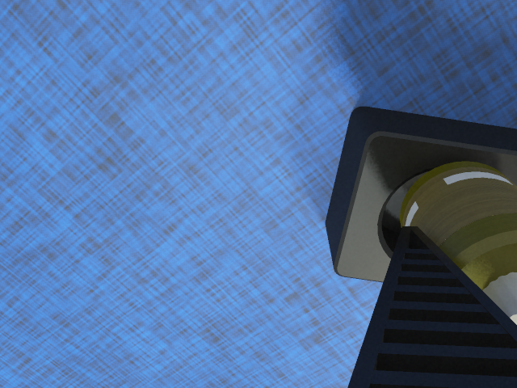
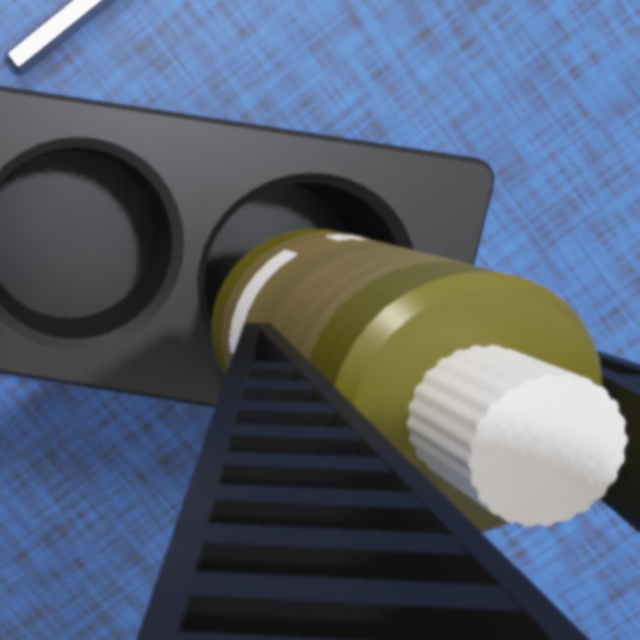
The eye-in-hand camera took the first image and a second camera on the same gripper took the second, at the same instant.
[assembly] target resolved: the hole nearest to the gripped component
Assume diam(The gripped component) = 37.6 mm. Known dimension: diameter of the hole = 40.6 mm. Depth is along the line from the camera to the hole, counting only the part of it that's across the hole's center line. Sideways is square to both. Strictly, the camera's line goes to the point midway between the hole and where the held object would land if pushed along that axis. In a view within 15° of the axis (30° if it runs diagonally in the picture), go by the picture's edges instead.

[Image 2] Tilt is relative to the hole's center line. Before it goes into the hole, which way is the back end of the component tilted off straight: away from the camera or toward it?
The back end is tilted 5° away from the camera.

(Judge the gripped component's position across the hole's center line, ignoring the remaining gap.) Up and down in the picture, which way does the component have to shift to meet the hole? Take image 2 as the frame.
Up

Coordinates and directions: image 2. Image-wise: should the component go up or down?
Up
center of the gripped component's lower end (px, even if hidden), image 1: (455,211)
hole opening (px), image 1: (439,222)
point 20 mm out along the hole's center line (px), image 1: (460,253)
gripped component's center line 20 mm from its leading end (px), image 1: (474,239)
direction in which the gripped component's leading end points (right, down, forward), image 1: [0.13, -0.39, 0.91]
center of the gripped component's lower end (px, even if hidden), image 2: (300,320)
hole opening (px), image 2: (306,281)
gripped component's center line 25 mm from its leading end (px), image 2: (367,356)
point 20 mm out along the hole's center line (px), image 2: (347,297)
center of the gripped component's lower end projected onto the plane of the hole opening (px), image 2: (291,315)
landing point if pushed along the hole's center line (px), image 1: (450,205)
